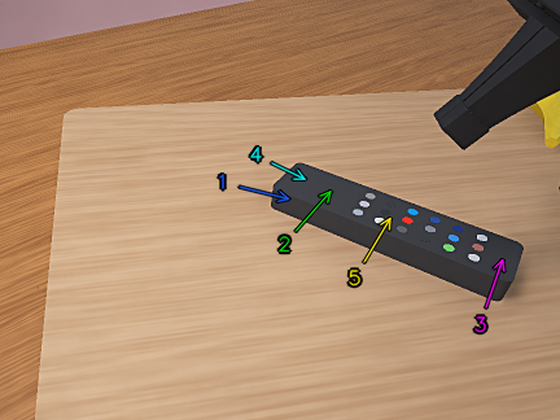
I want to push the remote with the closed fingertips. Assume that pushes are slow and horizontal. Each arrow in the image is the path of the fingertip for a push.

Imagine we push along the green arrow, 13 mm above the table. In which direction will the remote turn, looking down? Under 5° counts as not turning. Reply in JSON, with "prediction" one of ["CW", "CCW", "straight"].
{"prediction": "CW"}
